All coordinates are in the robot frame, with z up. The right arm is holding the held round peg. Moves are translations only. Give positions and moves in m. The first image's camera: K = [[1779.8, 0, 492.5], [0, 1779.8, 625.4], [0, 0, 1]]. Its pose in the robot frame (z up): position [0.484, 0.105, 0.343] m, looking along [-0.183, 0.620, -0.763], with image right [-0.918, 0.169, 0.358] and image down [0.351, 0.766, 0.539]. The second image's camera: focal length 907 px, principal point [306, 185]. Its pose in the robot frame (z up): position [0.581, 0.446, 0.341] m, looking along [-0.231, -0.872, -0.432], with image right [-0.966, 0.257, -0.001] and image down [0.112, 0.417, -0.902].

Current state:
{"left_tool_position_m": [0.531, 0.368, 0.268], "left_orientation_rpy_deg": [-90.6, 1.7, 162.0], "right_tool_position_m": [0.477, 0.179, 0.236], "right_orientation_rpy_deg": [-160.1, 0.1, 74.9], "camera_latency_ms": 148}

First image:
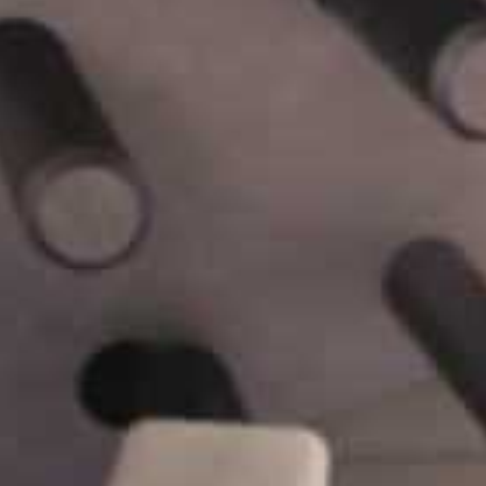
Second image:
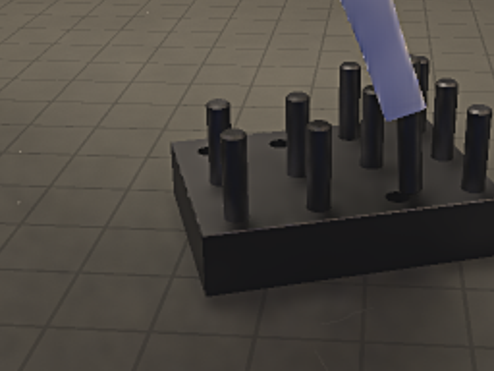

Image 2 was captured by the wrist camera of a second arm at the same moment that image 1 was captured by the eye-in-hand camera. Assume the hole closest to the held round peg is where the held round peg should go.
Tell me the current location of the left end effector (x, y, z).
[0.531, 0.368, 0.268]
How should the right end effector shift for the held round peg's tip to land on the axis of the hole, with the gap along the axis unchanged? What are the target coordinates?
[0.482, 0.179, 0.236]
